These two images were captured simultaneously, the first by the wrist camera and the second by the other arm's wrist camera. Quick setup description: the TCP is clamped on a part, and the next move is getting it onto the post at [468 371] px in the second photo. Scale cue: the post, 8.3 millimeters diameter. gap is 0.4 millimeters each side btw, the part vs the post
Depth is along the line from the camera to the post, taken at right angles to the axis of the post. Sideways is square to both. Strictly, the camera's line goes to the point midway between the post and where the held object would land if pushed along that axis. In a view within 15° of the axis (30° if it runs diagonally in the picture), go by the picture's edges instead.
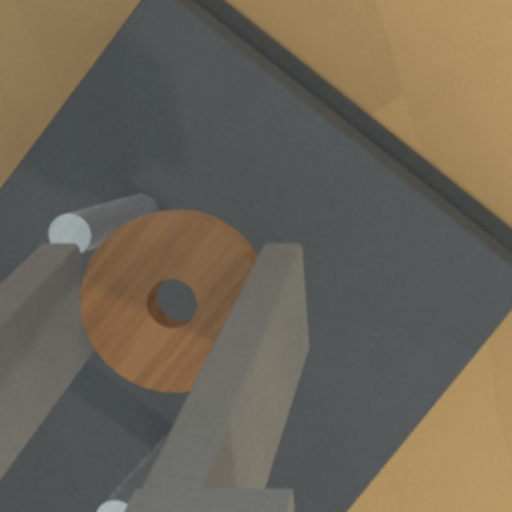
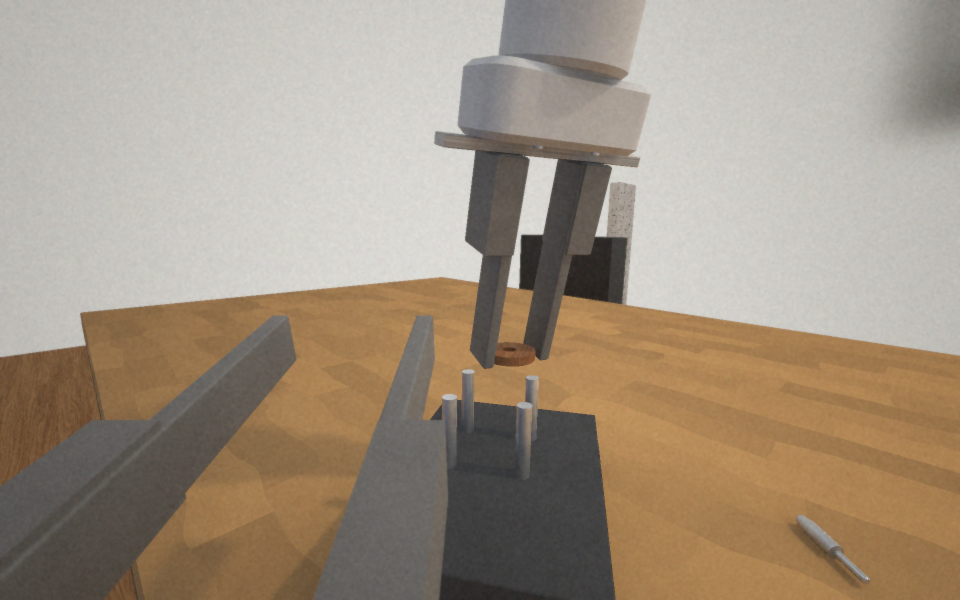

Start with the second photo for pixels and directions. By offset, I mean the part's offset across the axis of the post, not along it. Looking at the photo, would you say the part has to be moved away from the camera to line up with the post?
No

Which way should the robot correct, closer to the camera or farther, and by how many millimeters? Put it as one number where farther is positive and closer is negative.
-1.8 mm

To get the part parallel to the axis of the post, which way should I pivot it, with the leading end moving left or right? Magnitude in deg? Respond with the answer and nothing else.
0°
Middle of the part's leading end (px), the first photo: (181, 297)
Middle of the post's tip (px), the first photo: (69, 234)
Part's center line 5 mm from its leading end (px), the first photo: (173, 302)
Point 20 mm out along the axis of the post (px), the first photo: (22, 250)
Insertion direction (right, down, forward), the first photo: [0.00, -0.11, 0.99]
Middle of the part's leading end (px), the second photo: (509, 358)
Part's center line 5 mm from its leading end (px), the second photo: (509, 350)
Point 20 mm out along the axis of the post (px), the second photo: (468, 341)
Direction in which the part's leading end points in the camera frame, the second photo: [-0.02, 0.98, 0.18]
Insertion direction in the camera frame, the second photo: [-0.02, 0.98, 0.18]
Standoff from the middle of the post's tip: 9.2 mm
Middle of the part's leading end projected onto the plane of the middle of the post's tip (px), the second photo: (508, 371)
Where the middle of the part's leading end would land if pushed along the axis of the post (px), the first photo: (195, 287)
